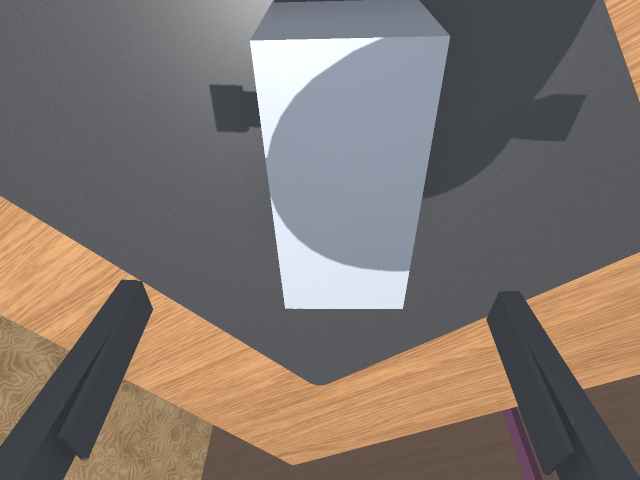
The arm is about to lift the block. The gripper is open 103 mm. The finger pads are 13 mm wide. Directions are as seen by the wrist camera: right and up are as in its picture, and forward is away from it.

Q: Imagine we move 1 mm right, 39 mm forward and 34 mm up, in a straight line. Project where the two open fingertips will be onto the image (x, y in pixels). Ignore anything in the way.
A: [194, 196] and [451, 203]

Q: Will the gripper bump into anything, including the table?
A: No
